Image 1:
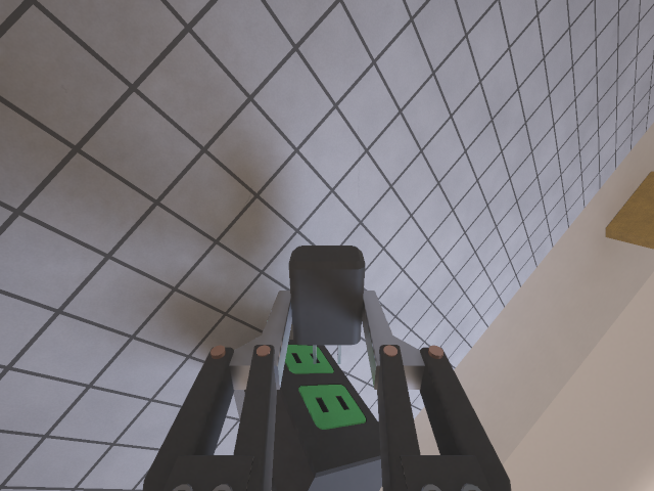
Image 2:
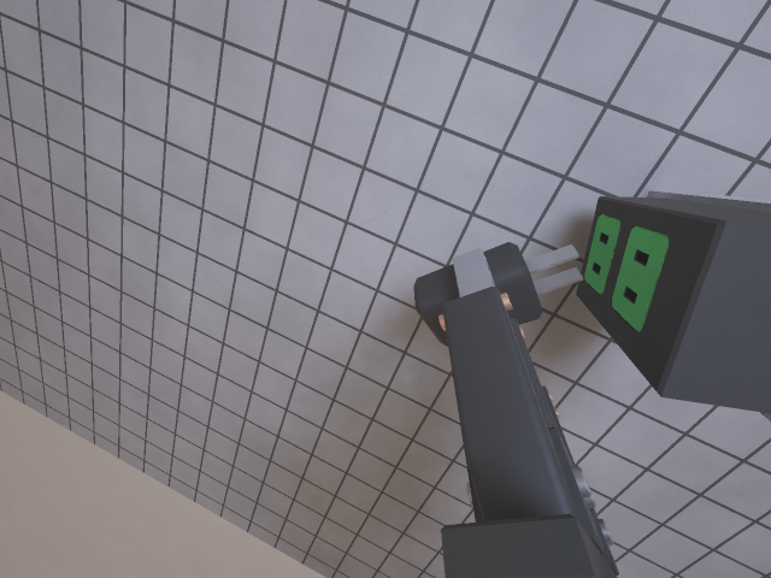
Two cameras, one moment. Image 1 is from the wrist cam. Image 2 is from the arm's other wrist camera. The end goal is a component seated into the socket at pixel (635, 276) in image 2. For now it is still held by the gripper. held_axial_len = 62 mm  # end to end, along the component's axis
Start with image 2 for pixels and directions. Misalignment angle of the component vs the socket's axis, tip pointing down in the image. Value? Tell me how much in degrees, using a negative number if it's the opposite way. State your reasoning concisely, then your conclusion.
Tip at [578, 262]
50 mm back along its center line: [453, 305]
If it were straight, that would be at [444, 252]
The difference has a component of 52.5 px down in the image
At about 2.36 px/mm, that's 52.5 / 2.36 = 22.2 mm
Its rear end leans asin(22.2 / 50) = 26° that way, so its tip points up in the image
So: -26
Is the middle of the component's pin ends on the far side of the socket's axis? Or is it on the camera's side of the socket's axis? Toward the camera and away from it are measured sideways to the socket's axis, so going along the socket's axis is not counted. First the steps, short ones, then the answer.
Image 2: tip at [578, 262], socket at [635, 276]
Image 1: tip at [327, 359], socket at [332, 403]
Let g be the gap along the axis, d the offset away from image 2's camera, and s the offset downward in image 2
s ≈ -3.6 mm
In image 2 it looks 17.6 mm out along the axis: 0.91 g + 0.41 d + 0.01 s = 17.6
In image 1 it looks -12.4 mm across the axis (right is positive): -0.9 d - 0.43 s = -12.4
Solving: g = 12.4 mm, d = 15.5 mm
So: Far side
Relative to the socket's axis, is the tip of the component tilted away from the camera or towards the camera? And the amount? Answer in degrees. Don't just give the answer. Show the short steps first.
If it were straight, the component would be seen about 73° from end-on
It's seen about 80° from end-on
Its rear end leans 80 - 73 = 7° away from the camera, so its tip points towards the camera
So: 7° towards
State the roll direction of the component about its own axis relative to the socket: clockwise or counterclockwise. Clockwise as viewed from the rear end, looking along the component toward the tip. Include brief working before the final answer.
Across its tip, its midline runs from [574, 257] to [581, 267]
Matched to the socket, that would run from [575, 260] to [581, 264]
So it's rolled about 28° clockwise
So: Clockwise
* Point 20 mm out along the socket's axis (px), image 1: [349, 369]
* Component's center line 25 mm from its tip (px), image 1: [327, 321]
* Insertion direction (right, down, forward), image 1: [-0.40, 0.90, 0.16]
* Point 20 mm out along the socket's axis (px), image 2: [567, 271]
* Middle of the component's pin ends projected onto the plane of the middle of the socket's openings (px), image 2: [615, 264]
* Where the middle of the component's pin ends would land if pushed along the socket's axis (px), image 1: [317, 379]
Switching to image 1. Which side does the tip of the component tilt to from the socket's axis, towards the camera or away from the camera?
Away
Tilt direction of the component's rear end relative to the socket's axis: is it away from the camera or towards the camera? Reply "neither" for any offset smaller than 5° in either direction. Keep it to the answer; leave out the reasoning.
Towards
